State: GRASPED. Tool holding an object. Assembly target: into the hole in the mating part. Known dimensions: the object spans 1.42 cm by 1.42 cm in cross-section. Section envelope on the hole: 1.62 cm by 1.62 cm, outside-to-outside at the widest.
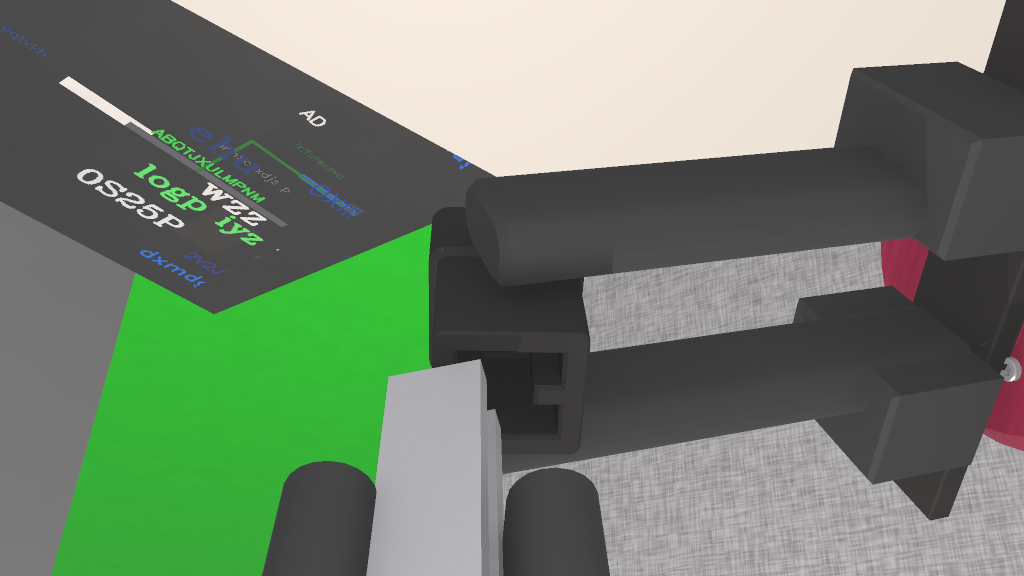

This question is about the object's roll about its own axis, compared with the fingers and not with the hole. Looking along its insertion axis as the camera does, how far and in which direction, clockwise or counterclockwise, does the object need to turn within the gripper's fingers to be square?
It needs to turn 16° clockwise in the fingers.
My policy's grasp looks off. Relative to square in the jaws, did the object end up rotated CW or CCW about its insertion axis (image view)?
CCW
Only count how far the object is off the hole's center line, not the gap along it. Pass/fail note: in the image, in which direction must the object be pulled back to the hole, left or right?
Right
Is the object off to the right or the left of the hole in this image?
The left
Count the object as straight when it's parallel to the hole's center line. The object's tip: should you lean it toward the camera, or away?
away
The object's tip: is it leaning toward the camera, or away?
toward
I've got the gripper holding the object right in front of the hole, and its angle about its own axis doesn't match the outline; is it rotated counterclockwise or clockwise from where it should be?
It's rotated 15° counterclockwise from where it should be.
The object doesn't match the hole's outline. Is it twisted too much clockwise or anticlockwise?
anticlockwise
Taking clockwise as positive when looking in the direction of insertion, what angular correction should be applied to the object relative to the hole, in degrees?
15°
